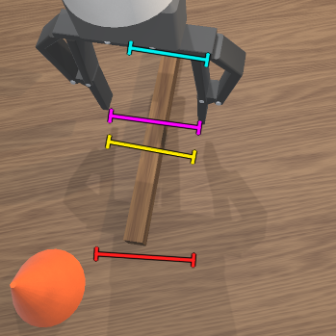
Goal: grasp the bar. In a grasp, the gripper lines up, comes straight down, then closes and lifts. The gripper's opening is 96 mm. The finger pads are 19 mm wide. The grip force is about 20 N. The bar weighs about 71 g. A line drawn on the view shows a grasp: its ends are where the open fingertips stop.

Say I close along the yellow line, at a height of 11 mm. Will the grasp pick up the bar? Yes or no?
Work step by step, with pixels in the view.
Open fingertips: [108, 141] and [193, 157]
Way in: clear.
The fingers overlap it by 15 mm from their tips.
Width at the pads: 18 mm
Once gripped, the pads press on it head-on.
Weight: about 71 g
Center of mass: [157, 129], 23 mm horizontally from the middle of where it's gripped
The pads can hold that.
Answer: Yes
